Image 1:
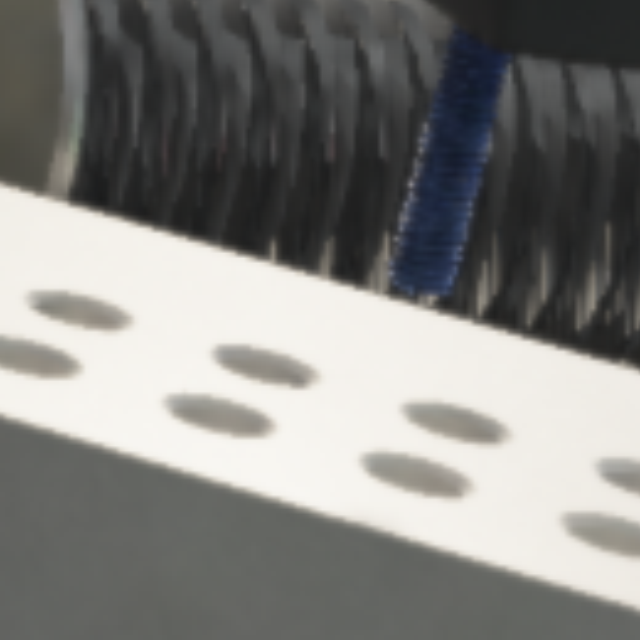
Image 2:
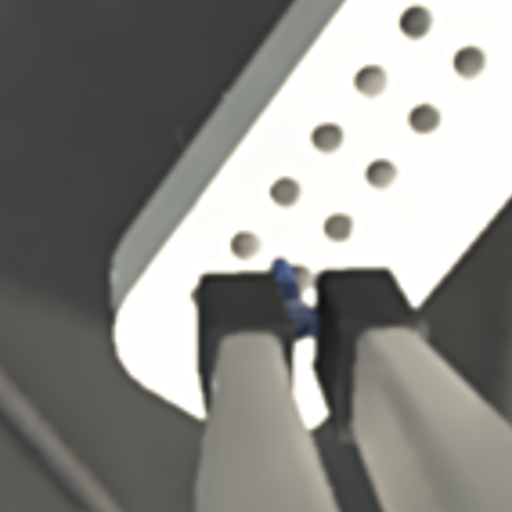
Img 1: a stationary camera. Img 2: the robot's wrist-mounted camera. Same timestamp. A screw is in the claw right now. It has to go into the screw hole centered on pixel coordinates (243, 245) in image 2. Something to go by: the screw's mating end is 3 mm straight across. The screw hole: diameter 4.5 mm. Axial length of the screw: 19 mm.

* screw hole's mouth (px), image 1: (416, 474)
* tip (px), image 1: (418, 284)
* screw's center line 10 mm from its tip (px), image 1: (472, 74)
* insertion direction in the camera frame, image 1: [-0.21, 0.95, 0.24]
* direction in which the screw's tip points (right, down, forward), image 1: [-0.21, 0.94, 0.26]
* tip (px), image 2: (279, 264)
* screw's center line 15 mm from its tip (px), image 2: (295, 313)
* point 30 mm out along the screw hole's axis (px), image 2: (275, 343)
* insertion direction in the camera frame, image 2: [-0.06, -0.42, 0.91]
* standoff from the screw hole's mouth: 7.5 mm
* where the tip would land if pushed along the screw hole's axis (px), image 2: (271, 243)
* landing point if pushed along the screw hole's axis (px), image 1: (379, 442)
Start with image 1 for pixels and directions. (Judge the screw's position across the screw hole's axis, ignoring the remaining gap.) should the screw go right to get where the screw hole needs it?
yes
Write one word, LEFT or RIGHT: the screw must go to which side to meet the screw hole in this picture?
RIGHT
